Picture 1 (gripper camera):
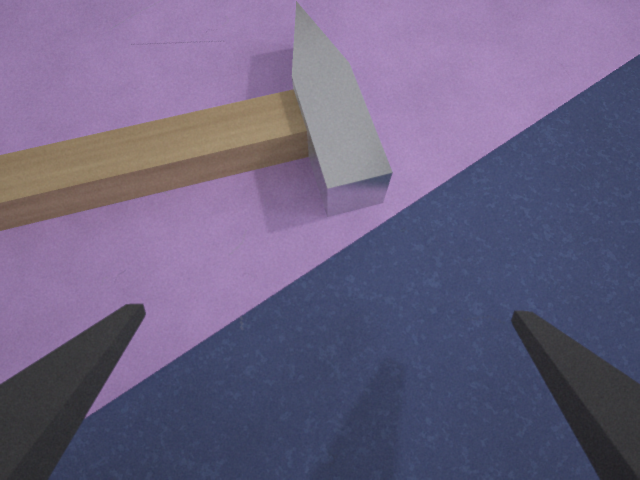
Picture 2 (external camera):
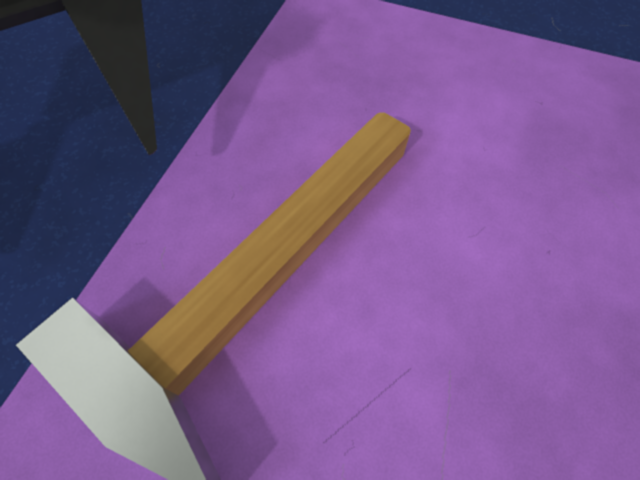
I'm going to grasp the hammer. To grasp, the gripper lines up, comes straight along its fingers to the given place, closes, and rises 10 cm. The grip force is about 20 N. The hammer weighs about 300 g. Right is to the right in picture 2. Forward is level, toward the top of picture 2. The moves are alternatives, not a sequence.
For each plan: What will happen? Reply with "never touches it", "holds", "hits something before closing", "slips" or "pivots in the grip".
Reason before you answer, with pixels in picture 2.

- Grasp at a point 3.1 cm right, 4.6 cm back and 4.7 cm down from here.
Open fingertips: (11, 427) and (230, 298)
Their height above the table: -1.8 cm
Way in: a finger hits the table at (203, 240).
Answer: hits something before closing

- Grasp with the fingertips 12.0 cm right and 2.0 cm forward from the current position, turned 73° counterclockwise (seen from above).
Open fingertips: (302, 92) and (376, 276)
Their height above the table: 2.9 cm
Way in: clear.
Between the pads: nothing. They close 1.4 cm to the side of it.
Answer: never touches it
